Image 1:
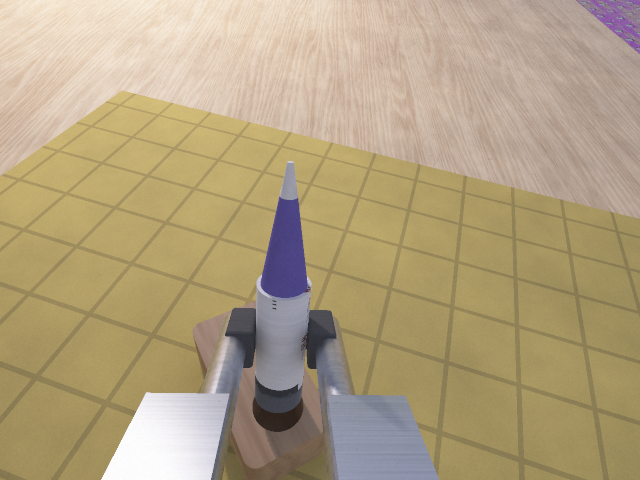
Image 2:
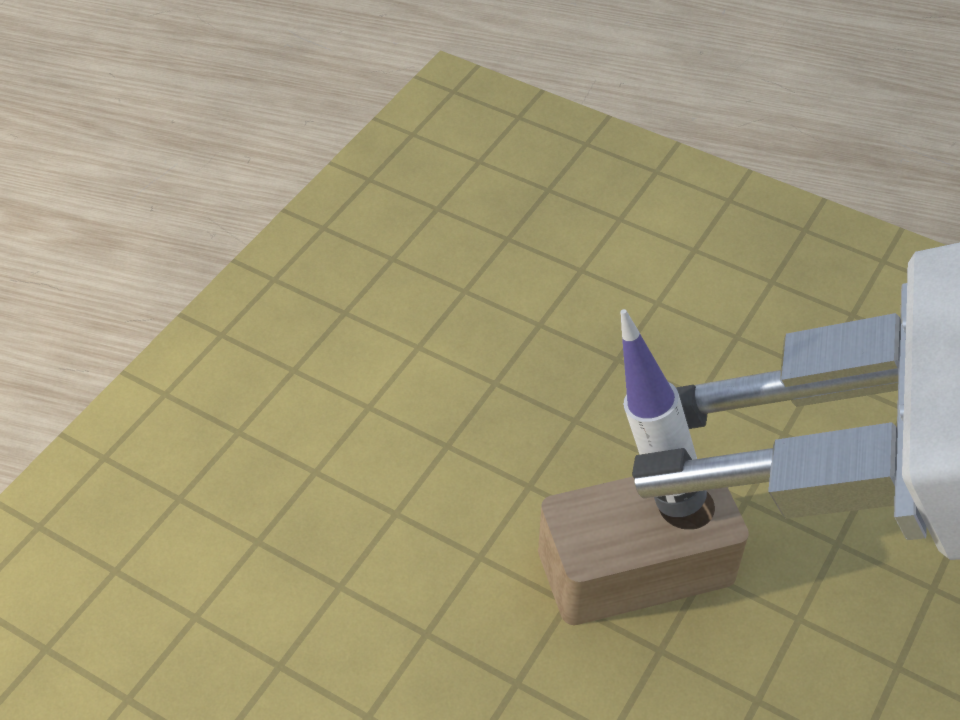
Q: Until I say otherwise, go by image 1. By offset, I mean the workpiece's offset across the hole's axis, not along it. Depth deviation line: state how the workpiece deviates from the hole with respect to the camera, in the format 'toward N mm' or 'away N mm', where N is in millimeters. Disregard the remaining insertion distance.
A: away 2.2 mm

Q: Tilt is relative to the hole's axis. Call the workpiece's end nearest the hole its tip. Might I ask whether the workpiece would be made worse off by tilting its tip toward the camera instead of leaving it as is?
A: Yes
